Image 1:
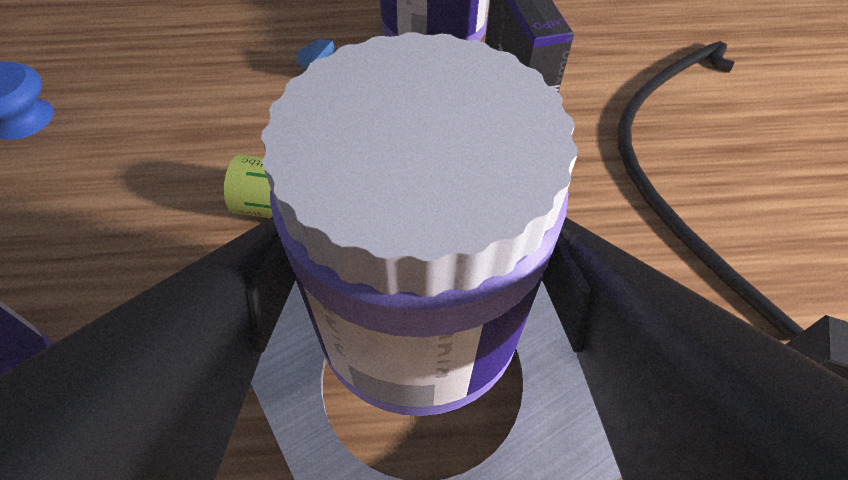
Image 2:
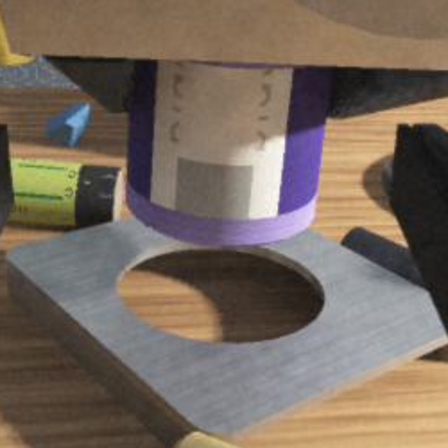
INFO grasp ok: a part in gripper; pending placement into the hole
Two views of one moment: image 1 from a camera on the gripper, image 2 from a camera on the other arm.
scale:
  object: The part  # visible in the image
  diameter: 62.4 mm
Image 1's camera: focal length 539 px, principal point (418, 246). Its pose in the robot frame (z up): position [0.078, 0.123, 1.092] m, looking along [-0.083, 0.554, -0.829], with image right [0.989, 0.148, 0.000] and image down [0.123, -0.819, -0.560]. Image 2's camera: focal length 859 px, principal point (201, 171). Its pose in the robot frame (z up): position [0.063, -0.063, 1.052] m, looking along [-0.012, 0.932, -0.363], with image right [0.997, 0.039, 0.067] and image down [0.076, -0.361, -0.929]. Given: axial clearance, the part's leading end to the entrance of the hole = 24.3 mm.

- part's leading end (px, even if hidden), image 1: (418, 318)
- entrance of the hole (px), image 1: (422, 373)
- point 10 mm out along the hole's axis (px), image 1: (422, 362)
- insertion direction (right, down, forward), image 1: [0.00, 0.56, 0.83]
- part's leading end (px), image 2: (219, 207)
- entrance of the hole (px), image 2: (220, 285)
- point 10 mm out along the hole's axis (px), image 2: (222, 258)
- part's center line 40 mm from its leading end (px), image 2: (229, 90)
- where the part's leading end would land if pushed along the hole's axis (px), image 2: (213, 272)
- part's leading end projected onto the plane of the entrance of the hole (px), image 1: (418, 349)
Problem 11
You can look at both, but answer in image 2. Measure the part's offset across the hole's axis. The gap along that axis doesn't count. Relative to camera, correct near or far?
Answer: Near
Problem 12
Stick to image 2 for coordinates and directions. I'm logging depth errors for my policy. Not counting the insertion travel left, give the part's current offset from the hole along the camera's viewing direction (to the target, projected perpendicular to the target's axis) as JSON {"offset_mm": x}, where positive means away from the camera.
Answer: {"offset_mm": 8.6}
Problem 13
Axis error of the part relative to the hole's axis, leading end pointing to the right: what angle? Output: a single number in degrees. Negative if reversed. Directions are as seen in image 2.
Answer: 0
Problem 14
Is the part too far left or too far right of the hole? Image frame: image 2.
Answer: left
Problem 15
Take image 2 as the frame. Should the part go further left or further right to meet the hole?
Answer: right
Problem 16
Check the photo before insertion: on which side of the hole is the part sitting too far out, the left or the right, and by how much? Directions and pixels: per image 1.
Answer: The left, 1.2 mm
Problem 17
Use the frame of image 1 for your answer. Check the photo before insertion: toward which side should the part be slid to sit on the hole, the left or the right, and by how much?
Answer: The right, 1.2 mm
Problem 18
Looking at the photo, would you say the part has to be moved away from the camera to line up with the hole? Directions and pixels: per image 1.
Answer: No
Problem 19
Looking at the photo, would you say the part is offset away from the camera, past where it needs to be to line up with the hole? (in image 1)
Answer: Yes
